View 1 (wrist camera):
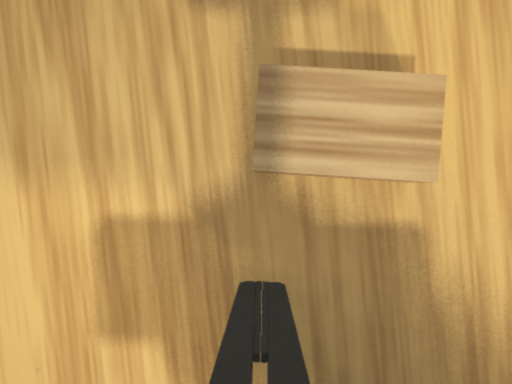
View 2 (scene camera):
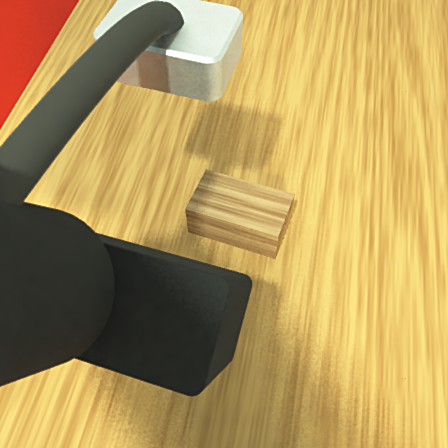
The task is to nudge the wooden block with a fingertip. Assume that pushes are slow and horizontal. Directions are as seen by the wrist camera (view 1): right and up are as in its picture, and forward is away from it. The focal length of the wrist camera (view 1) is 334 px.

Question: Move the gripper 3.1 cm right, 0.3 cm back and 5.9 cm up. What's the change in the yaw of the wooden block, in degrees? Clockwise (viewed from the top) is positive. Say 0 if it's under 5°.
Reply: 0

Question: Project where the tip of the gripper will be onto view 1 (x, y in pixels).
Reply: [342, 135]

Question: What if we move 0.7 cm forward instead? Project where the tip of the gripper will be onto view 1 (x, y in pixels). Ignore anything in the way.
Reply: [261, 281]
